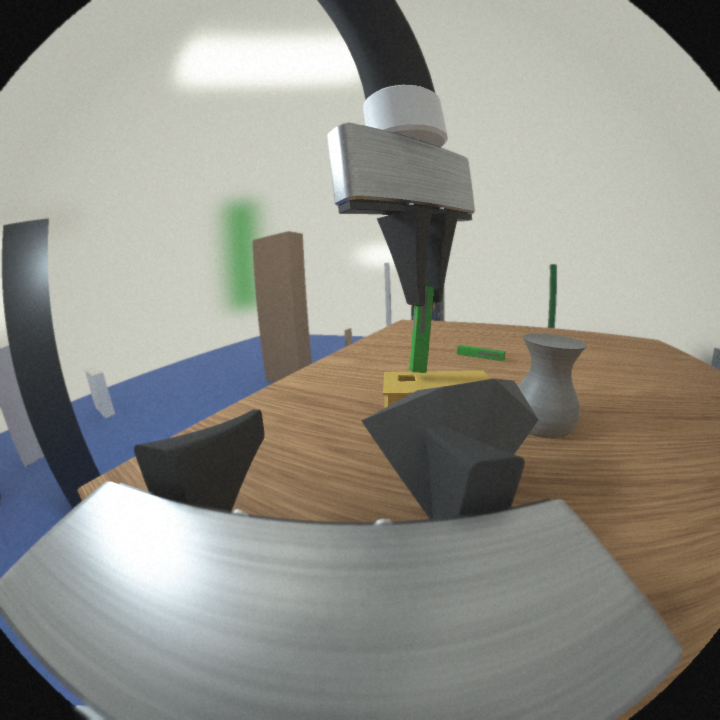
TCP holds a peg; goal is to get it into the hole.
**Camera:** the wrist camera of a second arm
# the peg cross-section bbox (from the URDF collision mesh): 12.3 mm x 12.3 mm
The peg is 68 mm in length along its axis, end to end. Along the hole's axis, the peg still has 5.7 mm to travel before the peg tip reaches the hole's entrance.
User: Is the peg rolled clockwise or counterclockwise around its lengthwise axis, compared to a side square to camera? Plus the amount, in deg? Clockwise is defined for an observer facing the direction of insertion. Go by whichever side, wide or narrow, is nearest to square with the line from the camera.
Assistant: Unclear from this view: somewhere between 4° clockwise and 28° counterclockwise. A closer look or another angle would help.
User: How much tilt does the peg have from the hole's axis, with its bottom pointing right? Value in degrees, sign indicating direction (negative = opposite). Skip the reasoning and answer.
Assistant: -5
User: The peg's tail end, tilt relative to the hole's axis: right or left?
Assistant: right
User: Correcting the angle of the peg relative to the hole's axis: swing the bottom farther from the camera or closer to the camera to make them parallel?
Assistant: farther
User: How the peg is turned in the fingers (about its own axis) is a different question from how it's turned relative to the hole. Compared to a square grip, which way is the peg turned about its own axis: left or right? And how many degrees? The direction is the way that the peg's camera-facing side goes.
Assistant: Hard to tell from this view: probably between 46° left and 14° left. I'd look again from closer, or from another side.
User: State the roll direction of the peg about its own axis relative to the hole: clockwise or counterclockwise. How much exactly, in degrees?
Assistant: Hard to tell from this view: probably between 2° clockwise and 29° counterclockwise. A closer look or another angle would help.
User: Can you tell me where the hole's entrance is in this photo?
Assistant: [406, 377]
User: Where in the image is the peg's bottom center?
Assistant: [417, 371]
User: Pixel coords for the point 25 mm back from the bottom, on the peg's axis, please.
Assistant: [420, 340]
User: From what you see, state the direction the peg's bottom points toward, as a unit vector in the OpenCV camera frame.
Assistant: [-0.07, 0.99, 0.13]
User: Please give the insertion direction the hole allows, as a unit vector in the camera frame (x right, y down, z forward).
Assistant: [0.05, 0.96, 0.27]
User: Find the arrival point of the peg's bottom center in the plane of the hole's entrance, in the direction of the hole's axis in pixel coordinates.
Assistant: [417, 377]
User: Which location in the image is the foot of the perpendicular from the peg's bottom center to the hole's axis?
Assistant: [407, 371]
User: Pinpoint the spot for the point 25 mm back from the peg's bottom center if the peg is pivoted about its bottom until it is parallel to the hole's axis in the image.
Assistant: [417, 341]
